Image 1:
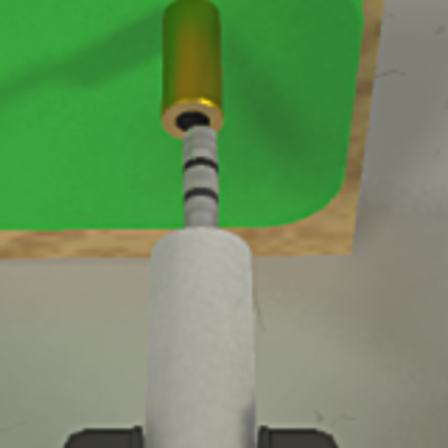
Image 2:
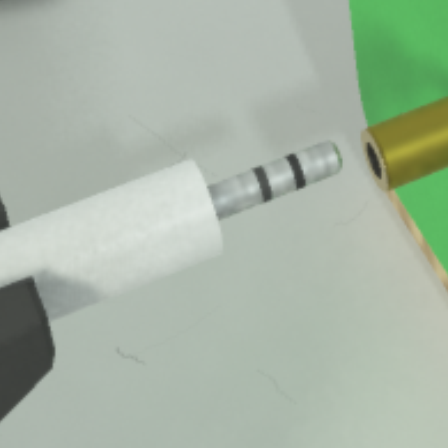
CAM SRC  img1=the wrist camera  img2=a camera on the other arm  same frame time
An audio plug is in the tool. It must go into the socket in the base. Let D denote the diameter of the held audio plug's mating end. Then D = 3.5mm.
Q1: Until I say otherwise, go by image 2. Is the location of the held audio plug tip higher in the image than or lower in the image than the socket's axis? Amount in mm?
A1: 1.9 mm higher
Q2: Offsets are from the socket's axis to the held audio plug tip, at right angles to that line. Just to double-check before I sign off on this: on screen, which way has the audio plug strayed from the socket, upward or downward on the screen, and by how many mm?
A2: Upward, 1.9 mm
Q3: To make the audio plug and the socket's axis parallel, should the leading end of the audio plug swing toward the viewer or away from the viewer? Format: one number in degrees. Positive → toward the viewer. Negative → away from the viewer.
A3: -1
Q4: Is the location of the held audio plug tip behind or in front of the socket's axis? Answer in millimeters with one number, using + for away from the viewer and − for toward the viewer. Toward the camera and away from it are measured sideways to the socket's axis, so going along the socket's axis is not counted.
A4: -3.1
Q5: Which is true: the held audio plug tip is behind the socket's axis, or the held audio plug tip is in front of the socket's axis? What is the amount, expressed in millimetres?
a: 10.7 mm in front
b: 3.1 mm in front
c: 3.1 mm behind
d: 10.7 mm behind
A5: b
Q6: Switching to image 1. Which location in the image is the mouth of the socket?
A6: (192, 121)
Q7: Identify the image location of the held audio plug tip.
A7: (200, 132)
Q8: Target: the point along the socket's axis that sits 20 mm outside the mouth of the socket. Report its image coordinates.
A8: (193, 293)
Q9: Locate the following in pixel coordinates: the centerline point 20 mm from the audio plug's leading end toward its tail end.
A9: (200, 315)
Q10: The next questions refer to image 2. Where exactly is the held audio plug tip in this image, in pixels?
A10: (337, 154)
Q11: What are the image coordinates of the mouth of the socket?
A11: (374, 160)
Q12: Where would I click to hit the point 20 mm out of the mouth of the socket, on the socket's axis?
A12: (188, 234)
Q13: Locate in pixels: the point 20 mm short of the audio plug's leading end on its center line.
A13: (147, 229)
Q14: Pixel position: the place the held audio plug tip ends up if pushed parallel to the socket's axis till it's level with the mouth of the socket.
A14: (374, 140)
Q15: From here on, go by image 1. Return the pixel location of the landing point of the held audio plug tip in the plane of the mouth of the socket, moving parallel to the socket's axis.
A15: (200, 101)
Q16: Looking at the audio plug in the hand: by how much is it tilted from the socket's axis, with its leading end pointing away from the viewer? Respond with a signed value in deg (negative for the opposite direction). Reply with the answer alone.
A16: 0
